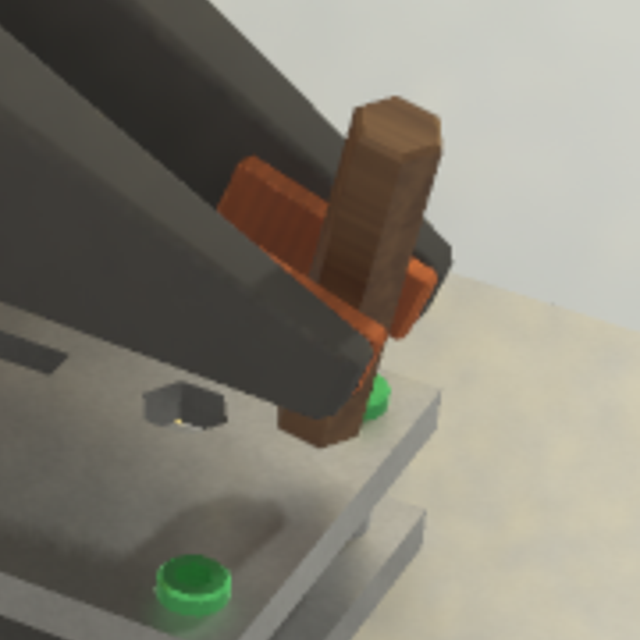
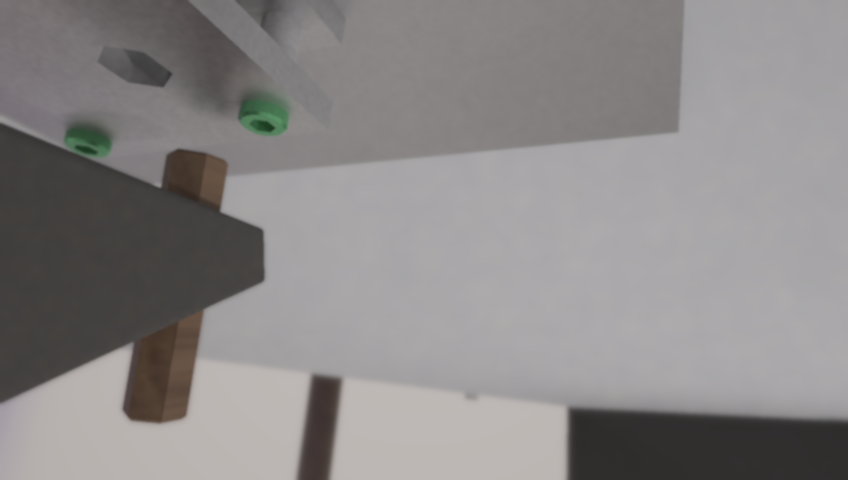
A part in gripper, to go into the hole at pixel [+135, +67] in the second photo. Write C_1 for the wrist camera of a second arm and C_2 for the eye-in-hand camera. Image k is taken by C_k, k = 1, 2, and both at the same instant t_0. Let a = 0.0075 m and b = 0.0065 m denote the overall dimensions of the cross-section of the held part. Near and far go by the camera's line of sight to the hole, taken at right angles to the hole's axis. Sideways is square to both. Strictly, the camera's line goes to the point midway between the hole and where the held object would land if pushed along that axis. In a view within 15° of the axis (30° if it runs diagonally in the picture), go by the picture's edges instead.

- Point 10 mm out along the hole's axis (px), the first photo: (192, 306)
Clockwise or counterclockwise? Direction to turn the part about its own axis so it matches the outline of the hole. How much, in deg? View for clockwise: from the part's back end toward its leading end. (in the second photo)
Counterclockwise, 1°
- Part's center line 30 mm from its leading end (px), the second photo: (156, 400)
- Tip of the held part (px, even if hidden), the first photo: (315, 419)
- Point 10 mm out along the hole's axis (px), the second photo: (111, 152)
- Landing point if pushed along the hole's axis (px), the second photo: (205, 124)
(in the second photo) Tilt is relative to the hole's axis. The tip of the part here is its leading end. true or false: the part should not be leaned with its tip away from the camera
false
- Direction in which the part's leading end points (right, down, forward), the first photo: [-0.14, 0.69, 0.71]
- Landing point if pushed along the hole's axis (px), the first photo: (311, 463)
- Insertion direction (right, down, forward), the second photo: [0.09, -0.95, 0.30]
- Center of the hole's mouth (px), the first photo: (184, 407)
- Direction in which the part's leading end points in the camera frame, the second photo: [0.13, -0.99, 0.09]
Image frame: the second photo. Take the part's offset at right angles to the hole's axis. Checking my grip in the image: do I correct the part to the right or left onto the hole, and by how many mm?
Left, 8.5 mm
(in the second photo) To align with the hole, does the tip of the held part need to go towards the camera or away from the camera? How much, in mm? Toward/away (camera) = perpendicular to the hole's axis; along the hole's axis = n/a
Towards, 8.8 mm
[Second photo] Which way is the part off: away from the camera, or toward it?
away
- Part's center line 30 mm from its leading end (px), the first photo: (394, 143)
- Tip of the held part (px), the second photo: (198, 155)
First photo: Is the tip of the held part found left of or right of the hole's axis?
Right
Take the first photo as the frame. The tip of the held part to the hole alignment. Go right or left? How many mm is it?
Left, 10.6 mm
